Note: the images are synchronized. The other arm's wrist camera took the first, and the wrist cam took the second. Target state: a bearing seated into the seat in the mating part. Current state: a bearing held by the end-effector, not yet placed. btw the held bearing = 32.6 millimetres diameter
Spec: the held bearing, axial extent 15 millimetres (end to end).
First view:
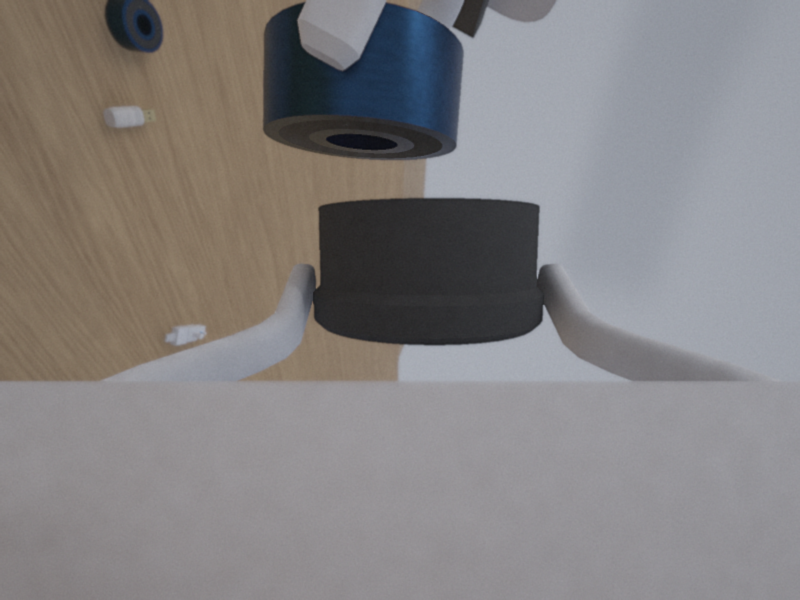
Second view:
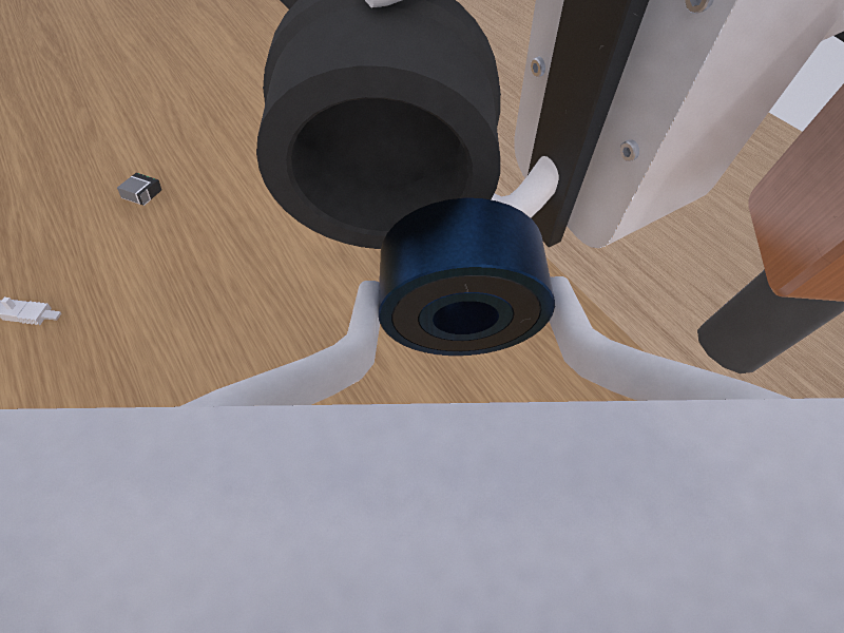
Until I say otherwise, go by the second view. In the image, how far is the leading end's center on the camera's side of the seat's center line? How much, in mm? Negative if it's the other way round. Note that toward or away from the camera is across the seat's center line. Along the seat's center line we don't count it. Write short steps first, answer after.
The second view: leading end at [460, 257], seat at [381, 179]
The first view: leading end at [362, 142], seat at [427, 209]
Let g be the gap along the axis, d the offset away from the second view's camera, and s the offset to the right in the second view
s ≈ 15.6 mm
In the second view it looks 13.8 mm out along the axis: 0.72 g + 0.69 d - 0.09 s = 13.8
In the first view it looks -11.3 mm across the axis (right is positive): -1.0 d + 0.01 s = -11.3
Solving: g = 10.1 mm, d = 11.5 mm
=> -11.5
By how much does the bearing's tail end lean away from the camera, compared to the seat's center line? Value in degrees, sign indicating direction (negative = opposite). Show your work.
Leading end at [460, 257]
10 mm back along its center line: [464, 298]
If it were straight, that would be at [463, 299]
The difference has a component of 1.6 px nearer to the camera
At about 2.58 px/mm, that's 1.6 / 2.58 = 0.6 mm
Its tail end leans asin(0.6 / 10) = 3° that way, so its leading end points further from the camera
=> -3
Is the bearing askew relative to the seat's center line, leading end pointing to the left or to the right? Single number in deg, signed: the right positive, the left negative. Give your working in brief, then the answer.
Leading end at [460, 257]
10 mm back along its center line: [464, 298]
If it were straight, that would be at [463, 299]
The difference has a component of 0.8 px to the right
At about 5.19 px/mm, that's 0.8 / 5.19 = 0.2 mm
Its tail end leans asin(0.2 / 10) = 1° that way, so its leading end points to the left
=> -1
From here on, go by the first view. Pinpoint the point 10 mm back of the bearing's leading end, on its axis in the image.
[364, 80]
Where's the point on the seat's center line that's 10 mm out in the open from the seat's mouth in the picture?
[427, 160]
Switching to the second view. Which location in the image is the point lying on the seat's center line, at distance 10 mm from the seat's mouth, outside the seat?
[378, 220]
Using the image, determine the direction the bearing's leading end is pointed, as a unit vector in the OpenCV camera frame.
[-0.02, -0.86, 0.51]
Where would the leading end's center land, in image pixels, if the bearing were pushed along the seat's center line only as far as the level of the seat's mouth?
[458, 218]
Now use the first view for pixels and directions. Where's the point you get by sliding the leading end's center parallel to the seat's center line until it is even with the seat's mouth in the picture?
[362, 202]
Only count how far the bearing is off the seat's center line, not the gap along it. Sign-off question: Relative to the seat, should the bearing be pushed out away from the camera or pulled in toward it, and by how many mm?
Out away from the camera, 14.9 mm
